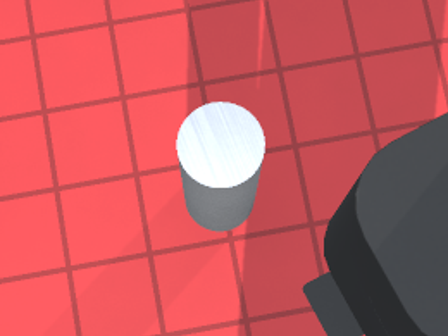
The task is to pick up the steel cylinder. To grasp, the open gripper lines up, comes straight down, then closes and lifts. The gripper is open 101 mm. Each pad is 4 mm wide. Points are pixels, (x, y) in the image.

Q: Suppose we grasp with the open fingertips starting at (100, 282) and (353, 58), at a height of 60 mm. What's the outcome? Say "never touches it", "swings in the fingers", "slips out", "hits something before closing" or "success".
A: success
